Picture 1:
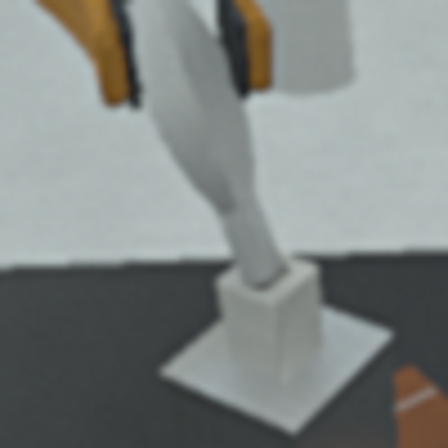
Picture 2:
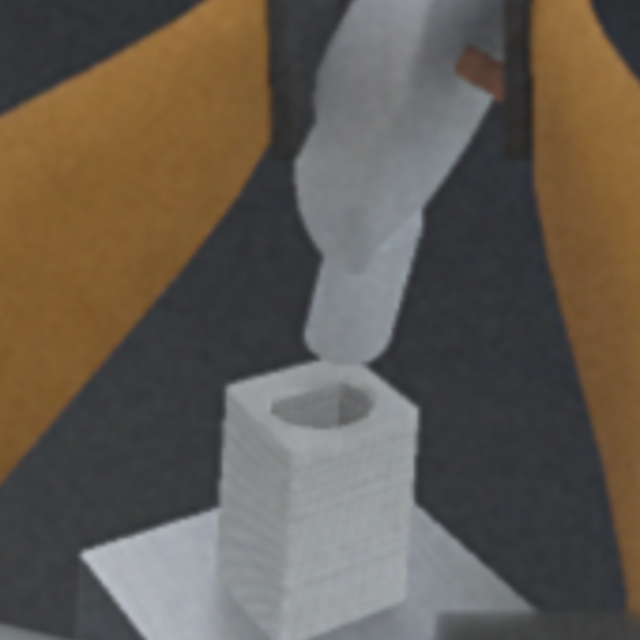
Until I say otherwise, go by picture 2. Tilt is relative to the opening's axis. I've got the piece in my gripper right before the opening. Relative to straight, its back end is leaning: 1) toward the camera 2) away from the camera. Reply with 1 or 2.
1
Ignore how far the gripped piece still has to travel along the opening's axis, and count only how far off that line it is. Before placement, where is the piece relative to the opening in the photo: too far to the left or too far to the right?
It's too far to the right.
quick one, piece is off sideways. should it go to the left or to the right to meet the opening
to the left
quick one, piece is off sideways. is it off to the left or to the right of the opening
to the right
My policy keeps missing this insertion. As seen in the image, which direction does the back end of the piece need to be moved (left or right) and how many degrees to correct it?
Left, 7.3 degrees
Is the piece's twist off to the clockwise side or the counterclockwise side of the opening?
counterclockwise
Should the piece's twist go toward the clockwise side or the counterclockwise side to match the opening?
clockwise
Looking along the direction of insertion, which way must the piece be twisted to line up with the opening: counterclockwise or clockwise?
clockwise
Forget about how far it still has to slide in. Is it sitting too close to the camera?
No
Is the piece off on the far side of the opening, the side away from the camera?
Yes
